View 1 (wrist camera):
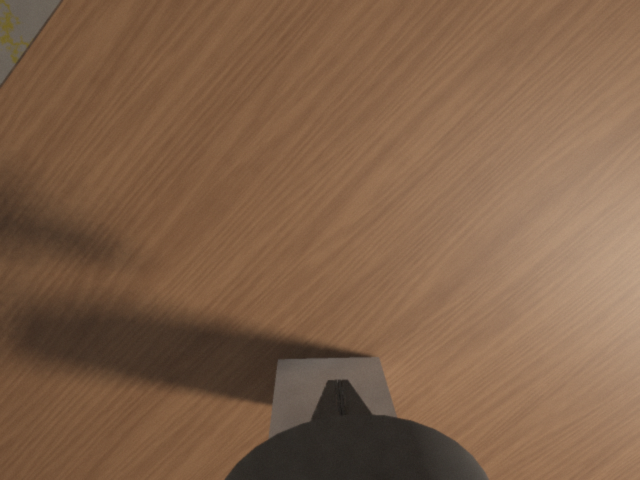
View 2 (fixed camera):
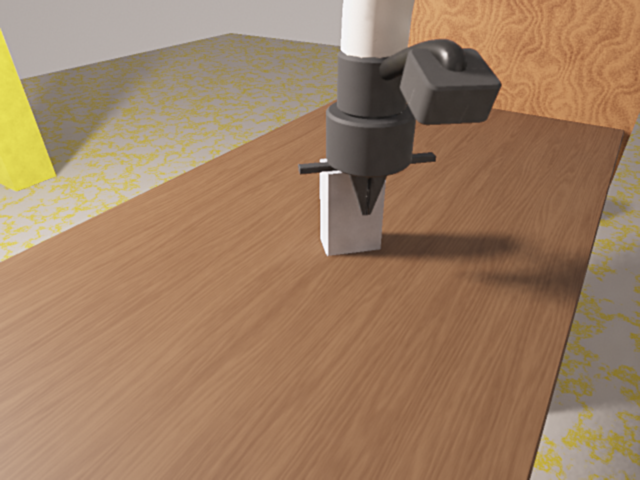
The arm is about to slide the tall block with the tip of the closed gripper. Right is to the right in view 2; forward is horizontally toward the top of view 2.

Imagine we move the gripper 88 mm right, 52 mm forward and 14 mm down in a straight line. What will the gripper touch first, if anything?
Nothing
